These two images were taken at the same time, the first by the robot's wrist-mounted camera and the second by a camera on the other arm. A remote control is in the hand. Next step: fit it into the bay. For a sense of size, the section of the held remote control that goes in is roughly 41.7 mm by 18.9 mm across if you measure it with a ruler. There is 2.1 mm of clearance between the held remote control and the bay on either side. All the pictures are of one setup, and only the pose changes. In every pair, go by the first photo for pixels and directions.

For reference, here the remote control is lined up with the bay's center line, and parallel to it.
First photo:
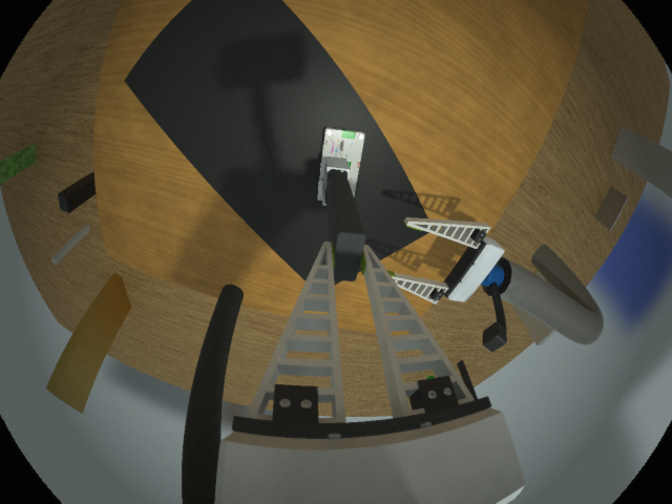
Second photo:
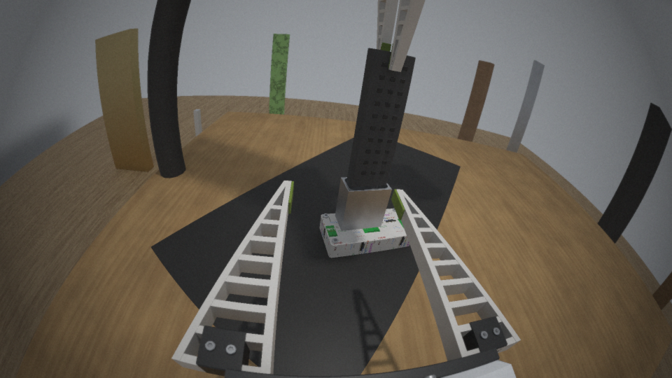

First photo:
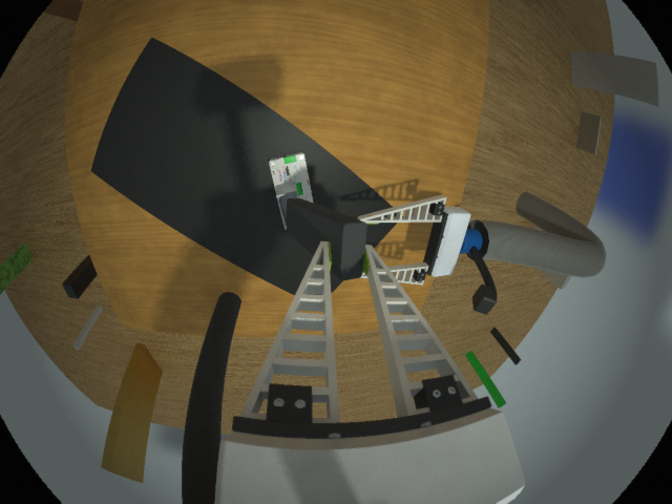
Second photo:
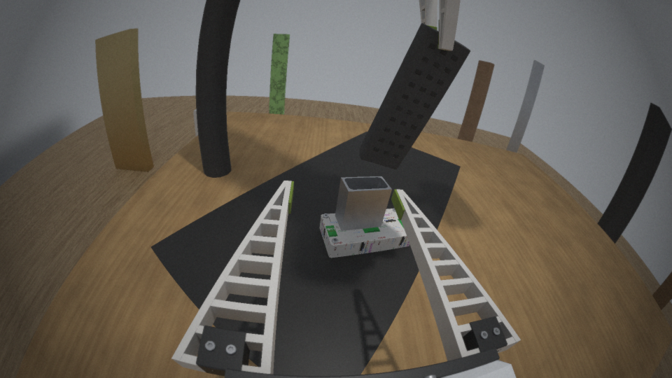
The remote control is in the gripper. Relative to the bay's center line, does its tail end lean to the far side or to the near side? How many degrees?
9.6 degrees to the near side
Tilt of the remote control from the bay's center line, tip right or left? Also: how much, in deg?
15.9 degrees left
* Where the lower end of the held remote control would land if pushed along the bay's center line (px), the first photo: (293, 206)

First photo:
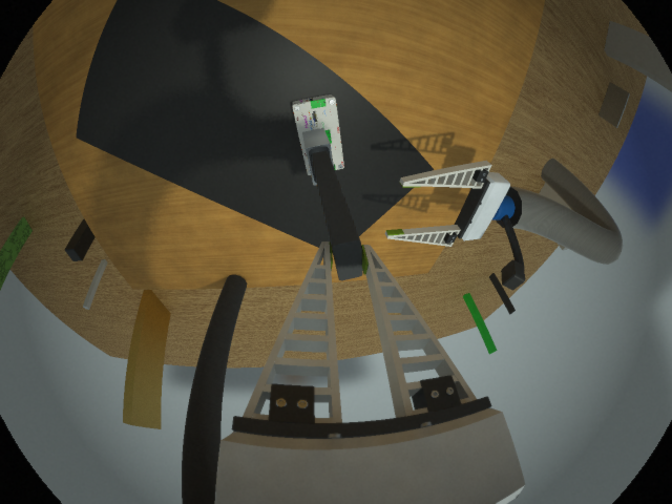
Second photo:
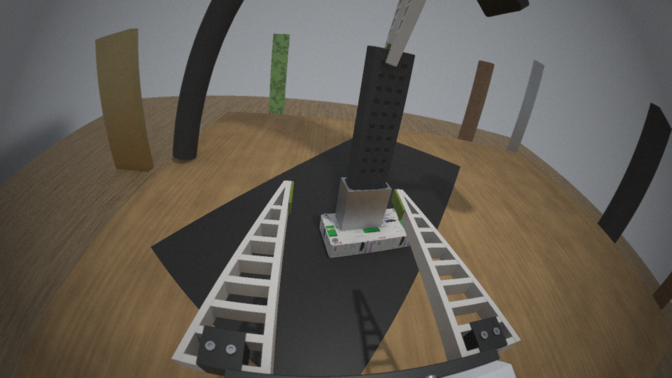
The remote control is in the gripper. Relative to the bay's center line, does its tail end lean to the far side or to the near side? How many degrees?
0.1 degrees to the near side
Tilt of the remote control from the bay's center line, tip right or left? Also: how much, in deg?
0.1 degrees left
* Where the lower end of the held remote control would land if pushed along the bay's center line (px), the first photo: (321, 166)

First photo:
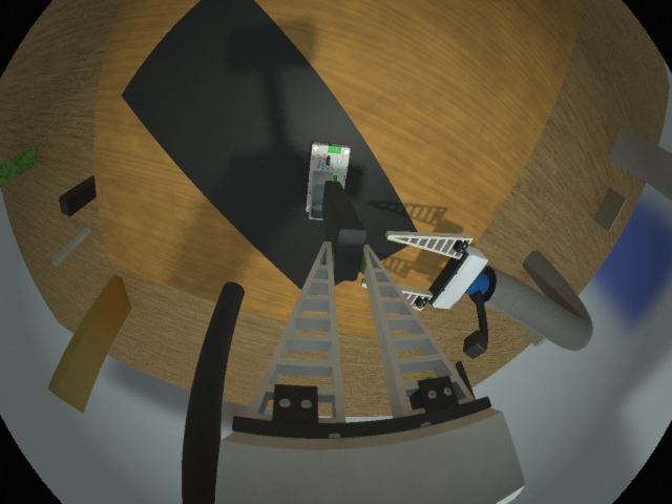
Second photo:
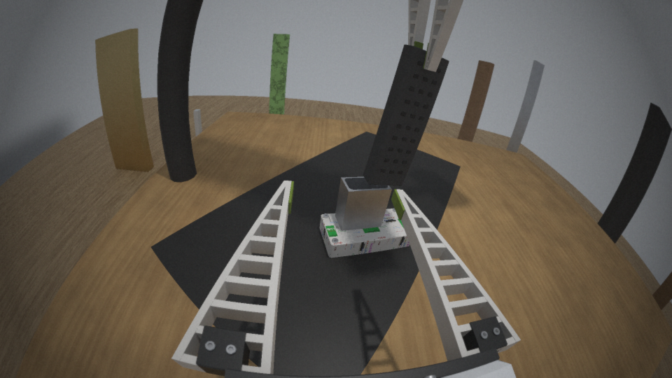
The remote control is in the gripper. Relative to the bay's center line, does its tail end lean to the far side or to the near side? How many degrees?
5.4 degrees to the near side
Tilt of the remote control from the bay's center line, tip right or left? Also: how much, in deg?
3.0 degrees left
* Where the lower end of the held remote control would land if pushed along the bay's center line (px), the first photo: (330, 194)

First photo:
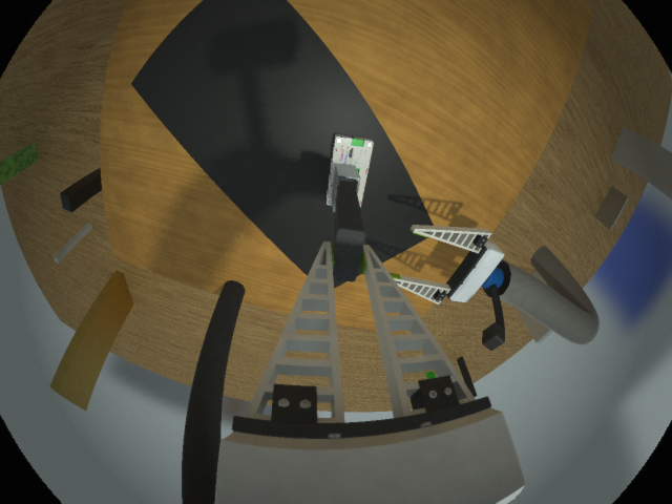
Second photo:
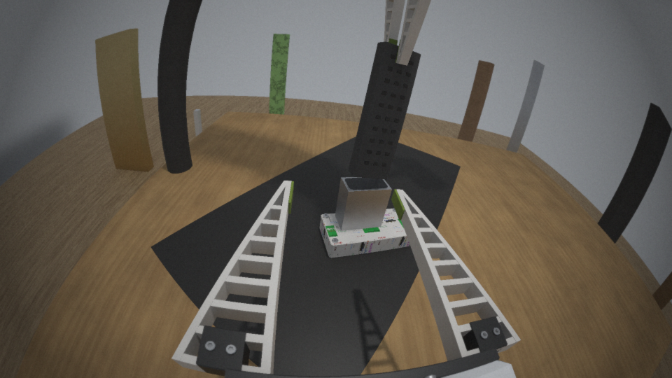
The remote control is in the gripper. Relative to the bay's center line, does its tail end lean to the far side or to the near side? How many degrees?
7.6 degrees to the near side
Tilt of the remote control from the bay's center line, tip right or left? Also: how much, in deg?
2.9 degrees right
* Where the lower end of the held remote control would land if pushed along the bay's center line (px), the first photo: (344, 194)

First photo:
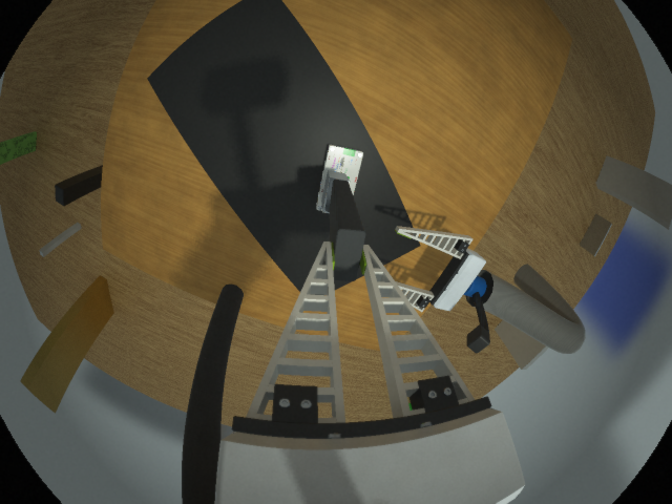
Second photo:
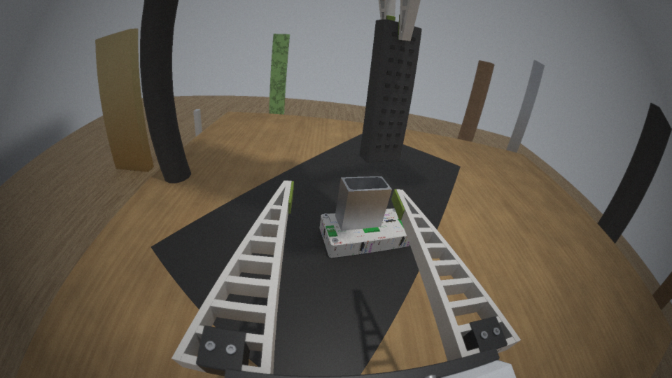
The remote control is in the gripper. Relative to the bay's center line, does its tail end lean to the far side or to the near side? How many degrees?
0.3 degrees to the far side
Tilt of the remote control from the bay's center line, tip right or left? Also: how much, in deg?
2.9 degrees right
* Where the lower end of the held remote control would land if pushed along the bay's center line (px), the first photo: (336, 190)
